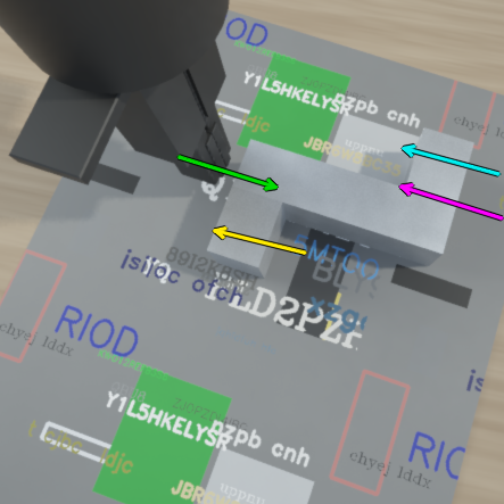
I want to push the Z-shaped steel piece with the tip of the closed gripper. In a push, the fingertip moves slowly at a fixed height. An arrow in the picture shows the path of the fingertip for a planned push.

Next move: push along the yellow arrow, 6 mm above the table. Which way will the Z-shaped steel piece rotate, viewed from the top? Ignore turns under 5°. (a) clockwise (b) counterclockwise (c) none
a
